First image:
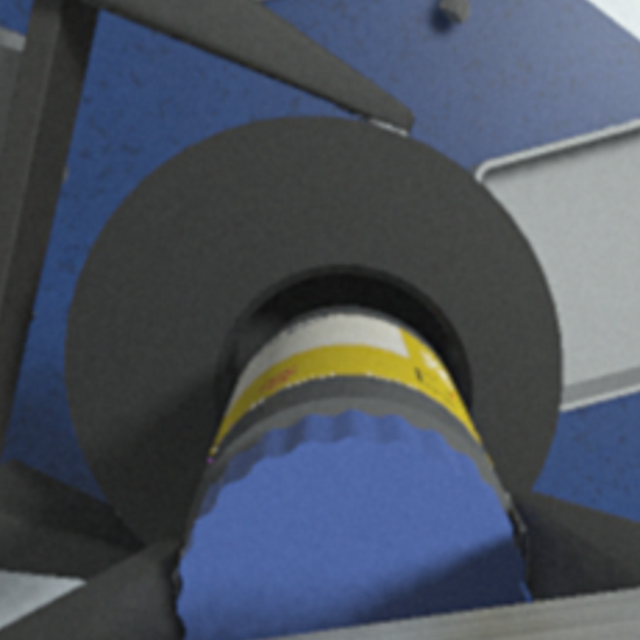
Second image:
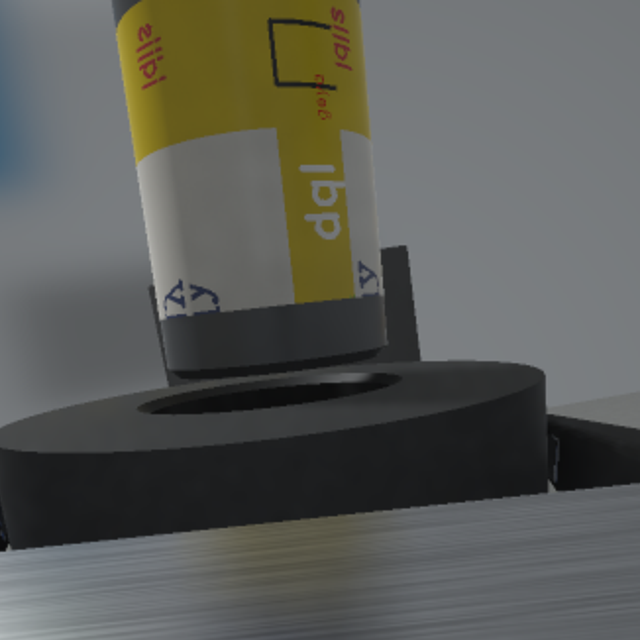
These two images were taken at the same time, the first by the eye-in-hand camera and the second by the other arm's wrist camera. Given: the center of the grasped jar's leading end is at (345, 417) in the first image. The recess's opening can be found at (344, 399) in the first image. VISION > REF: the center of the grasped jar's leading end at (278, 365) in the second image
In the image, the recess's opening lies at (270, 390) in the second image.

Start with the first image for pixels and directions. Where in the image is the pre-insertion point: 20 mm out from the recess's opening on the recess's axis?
(345, 425)
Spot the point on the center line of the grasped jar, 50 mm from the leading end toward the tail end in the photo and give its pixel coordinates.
(349, 499)
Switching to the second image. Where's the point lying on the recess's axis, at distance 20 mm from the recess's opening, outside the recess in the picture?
(258, 290)
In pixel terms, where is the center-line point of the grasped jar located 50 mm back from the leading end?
(248, 99)
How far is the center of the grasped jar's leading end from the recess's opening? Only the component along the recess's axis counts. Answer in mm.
4.9 mm
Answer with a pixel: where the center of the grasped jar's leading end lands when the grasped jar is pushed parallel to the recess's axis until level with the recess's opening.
(281, 389)
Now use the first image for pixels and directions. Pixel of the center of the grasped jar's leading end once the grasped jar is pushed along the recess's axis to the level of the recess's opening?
(344, 411)
